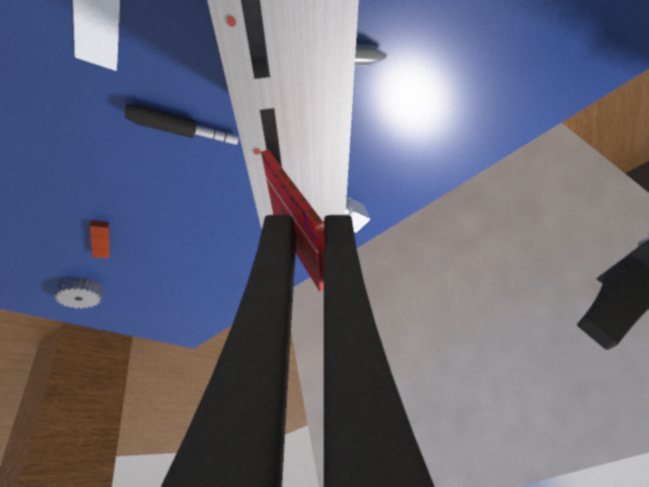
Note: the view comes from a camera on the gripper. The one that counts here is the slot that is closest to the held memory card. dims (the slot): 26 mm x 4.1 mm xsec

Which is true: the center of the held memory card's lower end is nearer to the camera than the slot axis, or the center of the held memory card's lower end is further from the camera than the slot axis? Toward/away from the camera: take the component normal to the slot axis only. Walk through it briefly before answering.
Leading end at [270, 186], slot at [273, 149]
Gap along the axis ≈ 12.3 mm
Pushed straight in, it lands at [265, 160]
Its miss has a component of 10.4 px further from the camera
Scale that way ≈ 2.74 px/mm
Offset = 10.4 / 2.74 = 3.8 mm
So: further

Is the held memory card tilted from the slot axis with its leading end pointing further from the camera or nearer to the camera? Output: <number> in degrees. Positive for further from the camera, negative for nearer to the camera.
+3

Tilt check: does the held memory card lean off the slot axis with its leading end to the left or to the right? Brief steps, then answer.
Leading end at [270, 186]
30 mm back along its center line: [317, 255]
If it were straight, that would be at [287, 270]
The difference has a component of 32.8 px to the right
At about 4.26 px/mm, that's 32.8 / 4.26 = 7.7 mm
Its back end leans asin(7.7 / 30) = 15° that way, so its leading end points to the left
So: left
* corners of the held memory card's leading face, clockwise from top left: [260, 151], [267, 148], [279, 215], [273, 217]
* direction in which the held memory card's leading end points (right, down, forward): [-0.47, -0.65, 0.60]
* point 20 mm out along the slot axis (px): [282, 192]
